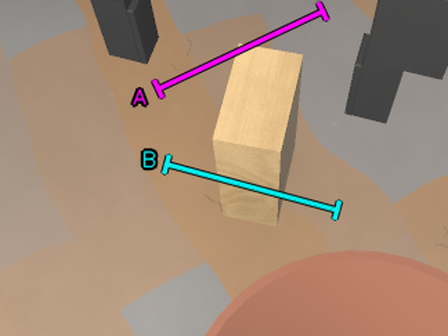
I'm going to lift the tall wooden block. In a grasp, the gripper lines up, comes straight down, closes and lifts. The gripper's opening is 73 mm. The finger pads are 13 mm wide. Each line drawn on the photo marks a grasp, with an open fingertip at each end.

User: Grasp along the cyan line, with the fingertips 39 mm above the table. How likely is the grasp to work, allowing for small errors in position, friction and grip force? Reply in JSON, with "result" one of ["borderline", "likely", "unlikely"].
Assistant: {"result": "likely"}
